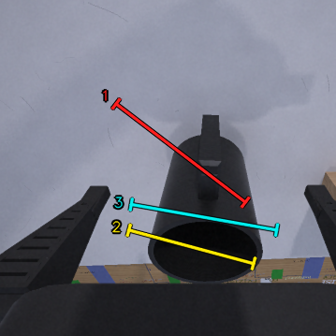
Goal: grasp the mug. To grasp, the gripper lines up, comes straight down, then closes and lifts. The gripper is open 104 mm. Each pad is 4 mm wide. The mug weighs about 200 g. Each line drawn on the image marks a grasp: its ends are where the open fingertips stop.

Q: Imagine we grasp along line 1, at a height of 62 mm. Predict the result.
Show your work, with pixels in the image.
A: Open fingertips: (116, 103) and (245, 202)
Way in: a finger hits the mug at (261, 247).
Answer: A finger hits the mug on the way in.
